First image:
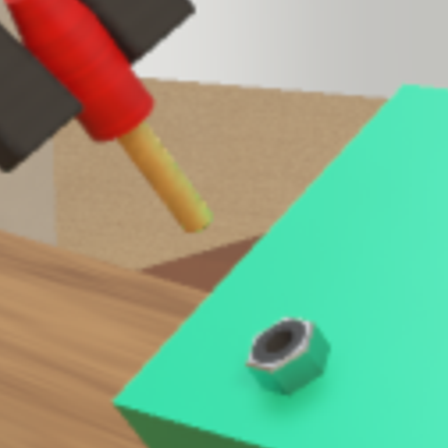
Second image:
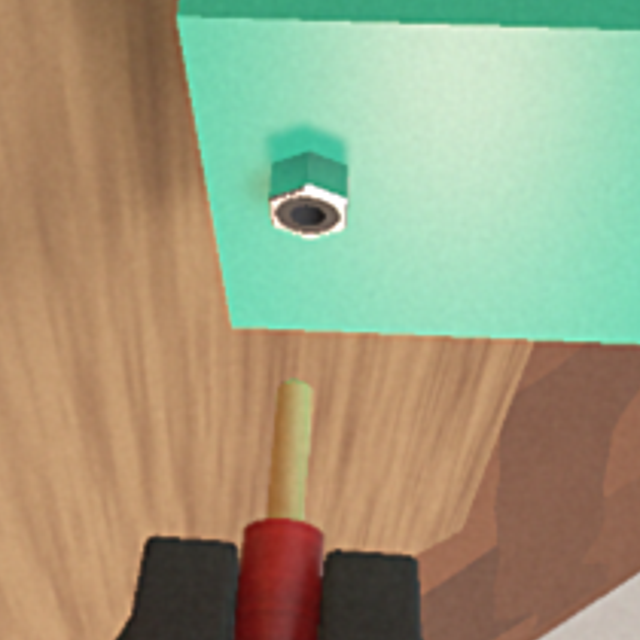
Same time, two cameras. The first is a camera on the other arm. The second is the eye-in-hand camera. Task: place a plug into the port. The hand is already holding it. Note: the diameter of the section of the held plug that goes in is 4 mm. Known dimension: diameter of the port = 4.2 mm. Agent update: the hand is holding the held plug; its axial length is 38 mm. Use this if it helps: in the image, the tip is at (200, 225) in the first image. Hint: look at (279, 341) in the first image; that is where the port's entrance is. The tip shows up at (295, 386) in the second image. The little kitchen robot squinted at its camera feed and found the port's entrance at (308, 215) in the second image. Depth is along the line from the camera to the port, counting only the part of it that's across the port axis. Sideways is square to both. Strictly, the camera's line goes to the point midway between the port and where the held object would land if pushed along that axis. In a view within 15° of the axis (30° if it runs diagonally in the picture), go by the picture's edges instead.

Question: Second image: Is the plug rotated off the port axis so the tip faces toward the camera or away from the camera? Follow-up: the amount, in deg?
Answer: Away, 2.8°
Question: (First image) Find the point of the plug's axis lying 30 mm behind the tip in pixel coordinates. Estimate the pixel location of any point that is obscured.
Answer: (66, 42)
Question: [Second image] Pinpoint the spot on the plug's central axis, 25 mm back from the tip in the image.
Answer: (278, 597)
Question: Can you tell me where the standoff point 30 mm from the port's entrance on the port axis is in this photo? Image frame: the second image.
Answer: (289, 450)
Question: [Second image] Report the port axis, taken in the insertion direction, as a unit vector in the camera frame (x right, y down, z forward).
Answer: [0.06, -0.93, 0.36]
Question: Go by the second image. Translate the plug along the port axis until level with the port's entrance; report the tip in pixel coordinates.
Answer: (308, 218)
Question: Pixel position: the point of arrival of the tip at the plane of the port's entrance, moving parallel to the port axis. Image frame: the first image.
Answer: (282, 342)
